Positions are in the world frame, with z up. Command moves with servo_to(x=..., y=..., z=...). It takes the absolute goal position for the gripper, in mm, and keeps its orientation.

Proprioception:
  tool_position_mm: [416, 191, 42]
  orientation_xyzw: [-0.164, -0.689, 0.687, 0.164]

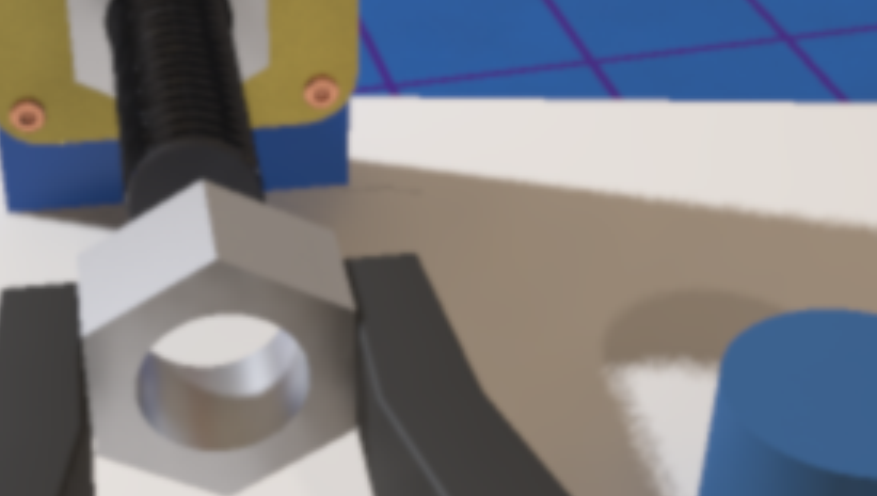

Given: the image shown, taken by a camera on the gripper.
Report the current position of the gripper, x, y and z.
[416, 191, 42]

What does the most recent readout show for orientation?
[-0.164, -0.689, 0.687, 0.164]

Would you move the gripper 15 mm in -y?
servo_to(x=416, y=176, z=42)
